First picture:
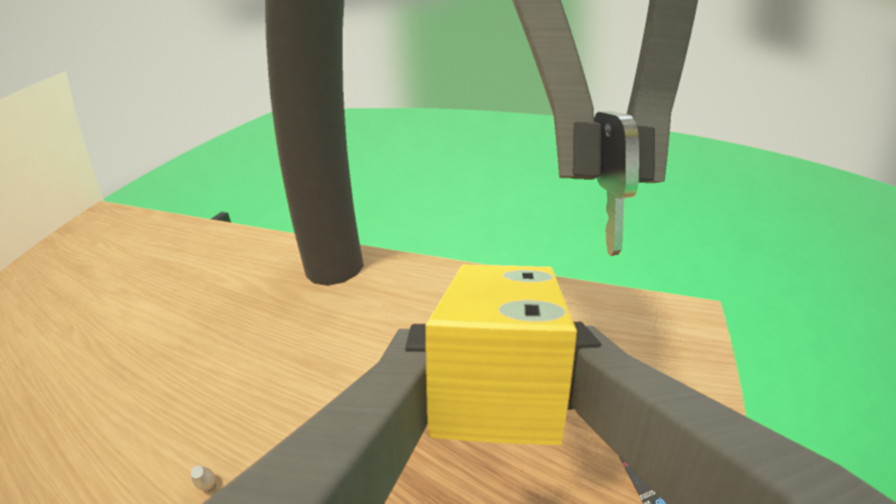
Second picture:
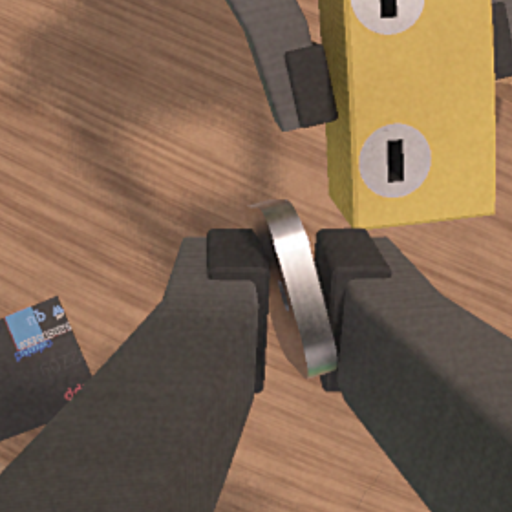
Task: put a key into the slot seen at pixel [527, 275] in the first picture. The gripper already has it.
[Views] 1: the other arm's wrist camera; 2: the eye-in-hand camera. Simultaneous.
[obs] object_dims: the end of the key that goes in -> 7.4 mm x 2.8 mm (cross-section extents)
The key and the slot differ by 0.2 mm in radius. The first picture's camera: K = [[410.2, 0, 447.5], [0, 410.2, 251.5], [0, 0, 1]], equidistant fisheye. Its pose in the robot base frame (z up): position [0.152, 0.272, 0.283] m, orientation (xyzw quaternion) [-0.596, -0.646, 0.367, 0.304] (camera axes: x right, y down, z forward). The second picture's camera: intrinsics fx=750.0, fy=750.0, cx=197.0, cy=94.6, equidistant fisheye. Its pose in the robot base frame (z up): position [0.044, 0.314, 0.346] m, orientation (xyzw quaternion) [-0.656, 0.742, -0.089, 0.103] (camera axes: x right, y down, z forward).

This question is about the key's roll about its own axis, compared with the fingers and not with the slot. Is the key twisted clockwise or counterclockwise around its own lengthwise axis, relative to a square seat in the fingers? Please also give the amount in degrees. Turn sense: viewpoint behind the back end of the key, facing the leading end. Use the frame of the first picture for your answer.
16.0 degrees counterclockwise
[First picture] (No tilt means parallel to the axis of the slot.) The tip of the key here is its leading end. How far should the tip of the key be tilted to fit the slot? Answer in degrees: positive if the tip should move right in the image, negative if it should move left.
-2.6°
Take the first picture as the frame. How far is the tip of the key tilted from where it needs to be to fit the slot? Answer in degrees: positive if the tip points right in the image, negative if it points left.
+2.6°
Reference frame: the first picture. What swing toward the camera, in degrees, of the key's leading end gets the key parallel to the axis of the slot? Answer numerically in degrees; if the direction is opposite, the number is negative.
14.8
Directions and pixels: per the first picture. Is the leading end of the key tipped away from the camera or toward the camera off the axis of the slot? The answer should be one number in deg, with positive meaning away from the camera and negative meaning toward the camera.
14.8
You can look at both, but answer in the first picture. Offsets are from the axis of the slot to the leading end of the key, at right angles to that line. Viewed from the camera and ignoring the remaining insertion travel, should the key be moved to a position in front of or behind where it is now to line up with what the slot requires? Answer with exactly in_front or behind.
in_front
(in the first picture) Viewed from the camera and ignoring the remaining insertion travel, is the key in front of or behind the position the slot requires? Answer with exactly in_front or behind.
behind
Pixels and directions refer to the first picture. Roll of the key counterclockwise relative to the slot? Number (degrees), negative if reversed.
10.3
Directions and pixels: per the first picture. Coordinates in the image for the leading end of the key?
(612, 254)
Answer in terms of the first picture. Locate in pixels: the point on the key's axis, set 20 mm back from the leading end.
(614, 190)
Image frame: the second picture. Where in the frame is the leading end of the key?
(252, 263)
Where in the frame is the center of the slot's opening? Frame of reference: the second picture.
(395, 161)
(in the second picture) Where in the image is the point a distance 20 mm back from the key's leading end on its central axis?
(272, 276)
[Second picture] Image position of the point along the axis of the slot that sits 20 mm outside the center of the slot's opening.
(430, 188)
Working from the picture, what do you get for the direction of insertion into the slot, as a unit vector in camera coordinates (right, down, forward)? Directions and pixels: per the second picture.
[-0.01, -0.12, 0.99]
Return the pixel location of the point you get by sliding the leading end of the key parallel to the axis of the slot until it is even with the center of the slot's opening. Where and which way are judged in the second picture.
(250, 256)
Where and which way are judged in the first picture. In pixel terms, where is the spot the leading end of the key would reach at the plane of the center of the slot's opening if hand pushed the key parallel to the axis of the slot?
(612, 266)
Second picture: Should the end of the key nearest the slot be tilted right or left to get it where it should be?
right
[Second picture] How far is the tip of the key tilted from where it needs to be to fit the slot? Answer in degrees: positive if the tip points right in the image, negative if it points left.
-3.7°
